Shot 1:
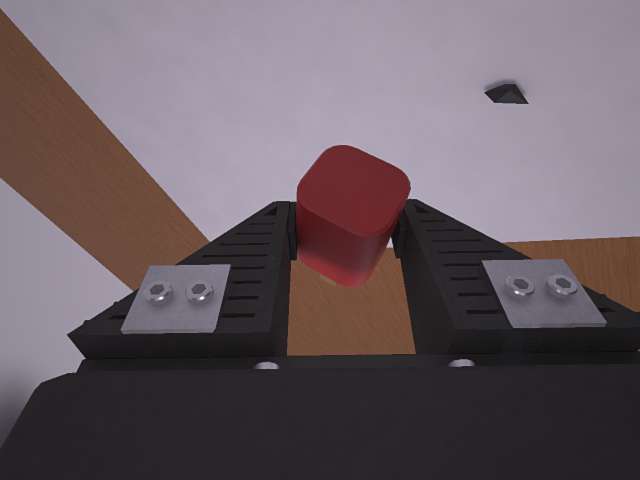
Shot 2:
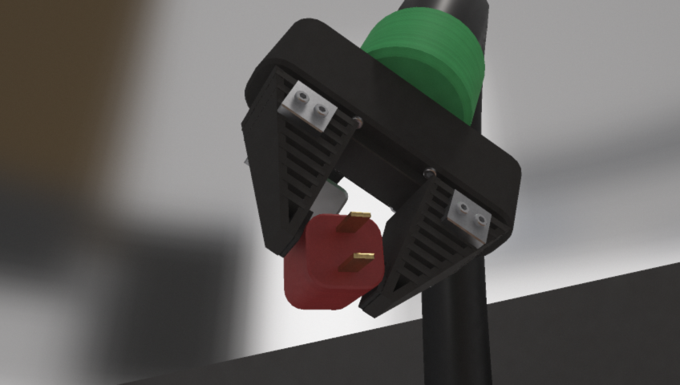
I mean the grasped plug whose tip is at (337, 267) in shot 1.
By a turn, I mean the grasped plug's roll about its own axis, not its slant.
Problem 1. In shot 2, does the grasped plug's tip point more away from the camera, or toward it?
toward
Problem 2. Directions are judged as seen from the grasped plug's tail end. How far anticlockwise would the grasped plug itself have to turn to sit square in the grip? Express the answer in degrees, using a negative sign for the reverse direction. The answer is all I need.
31
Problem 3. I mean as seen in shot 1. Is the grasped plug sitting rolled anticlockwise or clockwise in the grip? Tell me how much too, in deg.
clockwise, 31°
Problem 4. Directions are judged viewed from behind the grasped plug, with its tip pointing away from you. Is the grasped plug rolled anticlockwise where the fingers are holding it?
no
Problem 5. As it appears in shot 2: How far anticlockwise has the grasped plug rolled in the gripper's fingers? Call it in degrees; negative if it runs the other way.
31
